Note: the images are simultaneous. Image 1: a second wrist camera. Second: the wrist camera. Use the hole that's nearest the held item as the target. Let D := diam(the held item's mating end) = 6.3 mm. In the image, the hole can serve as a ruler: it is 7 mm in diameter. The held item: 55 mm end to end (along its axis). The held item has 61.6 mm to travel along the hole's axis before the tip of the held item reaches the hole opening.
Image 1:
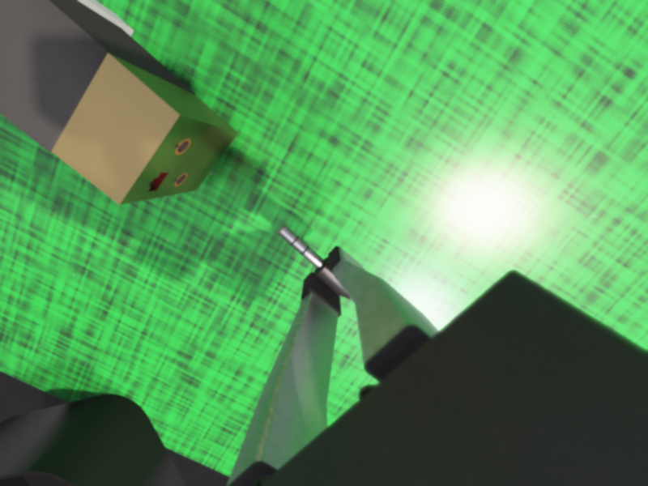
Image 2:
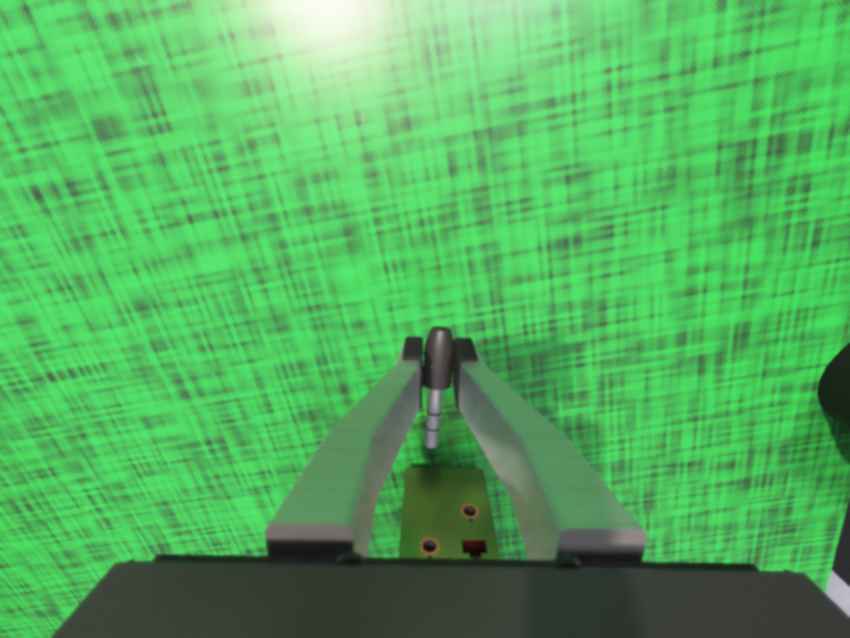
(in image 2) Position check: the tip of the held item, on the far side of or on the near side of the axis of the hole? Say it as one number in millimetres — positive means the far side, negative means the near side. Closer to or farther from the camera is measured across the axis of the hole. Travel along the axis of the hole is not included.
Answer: -0.4
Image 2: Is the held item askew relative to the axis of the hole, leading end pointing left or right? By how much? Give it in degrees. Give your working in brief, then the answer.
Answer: Leading end at (431, 445)
50 mm back along its center line: (440, 339)
If it were straight, that would be at (433, 343)
The difference has a component of 6.7 px right
At about 2.45 px/mm, that's 6.7 / 2.45 = 2.7 mm
Its rear end leans asin(2.7 / 50) = 3° that way, so its leading end points left
Final answer: left, 3°
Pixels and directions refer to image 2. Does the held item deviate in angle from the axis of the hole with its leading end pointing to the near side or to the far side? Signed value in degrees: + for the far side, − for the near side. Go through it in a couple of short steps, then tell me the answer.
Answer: If it were straight, the held item would be seen about 52° from end-on
It's seen about 57° from end-on
Its rear end leans 57 - 52 = 5° to the far side, so its leading end points to the near side
Final answer: -5
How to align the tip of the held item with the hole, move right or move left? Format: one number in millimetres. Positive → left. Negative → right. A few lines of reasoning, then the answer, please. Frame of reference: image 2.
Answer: Leading end at (431, 445), hole at (429, 546)
Gap along the axis ≈ 61.6 mm
Pushed straight in, it lands at (428, 546)
Its miss has a component of 1.0 px left
Scale that way ≈ 1.99 px/mm
Offset = 1.0 / 1.99 = 0.5 mm
Final answer: -0.5
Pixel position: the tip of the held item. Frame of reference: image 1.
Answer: (280, 228)
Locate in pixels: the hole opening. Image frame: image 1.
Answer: (183, 146)
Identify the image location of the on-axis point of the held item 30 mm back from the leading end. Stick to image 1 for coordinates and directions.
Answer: (321, 265)
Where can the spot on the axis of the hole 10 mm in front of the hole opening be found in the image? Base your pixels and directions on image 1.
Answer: (199, 160)
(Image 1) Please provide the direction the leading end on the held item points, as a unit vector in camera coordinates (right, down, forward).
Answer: [-0.71, -0.66, -0.24]
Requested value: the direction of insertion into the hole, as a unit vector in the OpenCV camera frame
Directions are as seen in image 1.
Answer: [-0.75, -0.65, -0.14]
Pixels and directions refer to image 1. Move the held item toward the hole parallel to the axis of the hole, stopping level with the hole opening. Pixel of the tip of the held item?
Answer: (183, 145)
